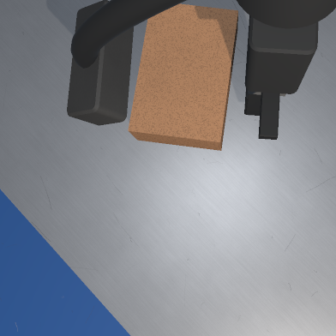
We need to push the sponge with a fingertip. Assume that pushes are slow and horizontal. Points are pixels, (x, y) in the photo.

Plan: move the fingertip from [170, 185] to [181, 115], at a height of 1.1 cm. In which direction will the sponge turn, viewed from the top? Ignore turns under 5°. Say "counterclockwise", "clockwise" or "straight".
straight
